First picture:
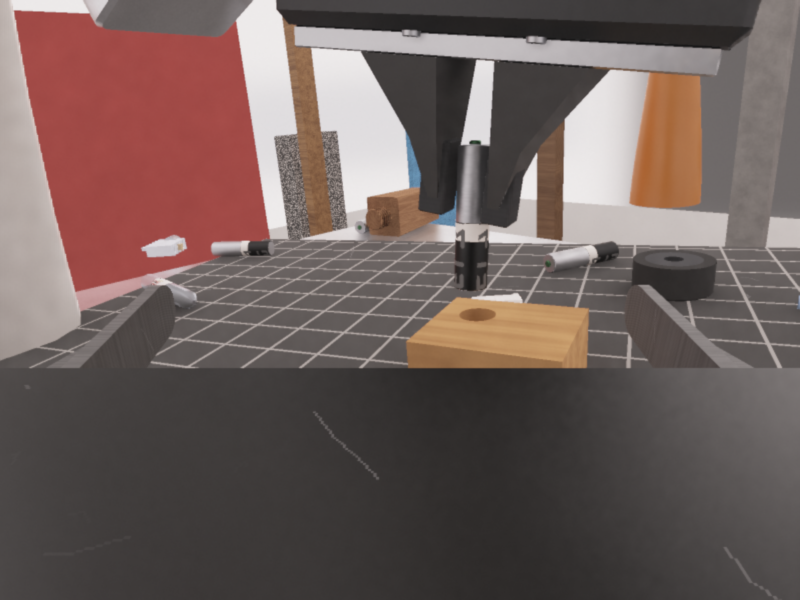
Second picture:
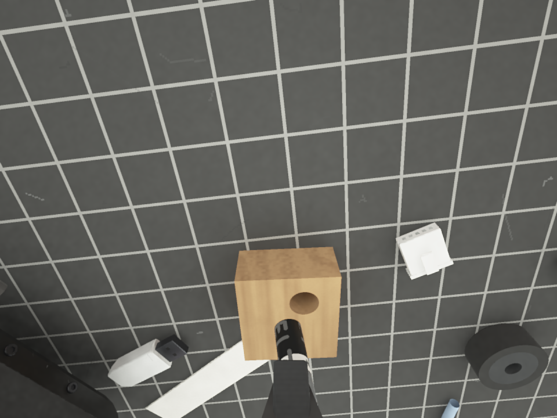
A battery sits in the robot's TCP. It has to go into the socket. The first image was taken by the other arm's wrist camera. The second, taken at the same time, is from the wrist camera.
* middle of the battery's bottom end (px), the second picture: (287, 327)
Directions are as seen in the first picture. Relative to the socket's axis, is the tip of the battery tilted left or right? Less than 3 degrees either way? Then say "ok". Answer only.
left
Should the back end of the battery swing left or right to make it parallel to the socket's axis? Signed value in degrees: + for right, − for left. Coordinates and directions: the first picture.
-4
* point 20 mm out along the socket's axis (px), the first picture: (475, 257)
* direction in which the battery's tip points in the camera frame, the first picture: [0.00, 0.96, 0.26]
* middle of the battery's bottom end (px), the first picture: (470, 287)
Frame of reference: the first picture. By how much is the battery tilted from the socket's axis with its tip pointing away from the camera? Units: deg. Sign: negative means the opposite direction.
-4
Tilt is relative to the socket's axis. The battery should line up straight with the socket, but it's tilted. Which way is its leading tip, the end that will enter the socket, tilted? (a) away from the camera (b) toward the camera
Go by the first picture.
b
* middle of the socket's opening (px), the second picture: (304, 303)
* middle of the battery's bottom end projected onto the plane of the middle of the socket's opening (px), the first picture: (471, 322)
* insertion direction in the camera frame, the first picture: [0.08, 0.94, 0.32]
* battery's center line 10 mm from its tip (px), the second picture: (291, 349)
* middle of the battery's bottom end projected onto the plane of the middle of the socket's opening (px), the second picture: (286, 305)
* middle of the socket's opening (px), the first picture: (477, 314)
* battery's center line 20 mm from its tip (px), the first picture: (472, 225)
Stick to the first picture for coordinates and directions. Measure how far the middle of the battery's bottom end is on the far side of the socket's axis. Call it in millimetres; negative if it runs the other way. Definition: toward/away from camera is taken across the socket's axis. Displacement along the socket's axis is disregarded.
-7.2
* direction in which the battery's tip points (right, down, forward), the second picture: [-0.11, -0.48, 0.87]
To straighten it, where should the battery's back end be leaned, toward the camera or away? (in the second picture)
It should be leaned toward the camera.
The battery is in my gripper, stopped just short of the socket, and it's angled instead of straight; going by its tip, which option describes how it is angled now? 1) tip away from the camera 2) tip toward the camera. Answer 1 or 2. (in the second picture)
2
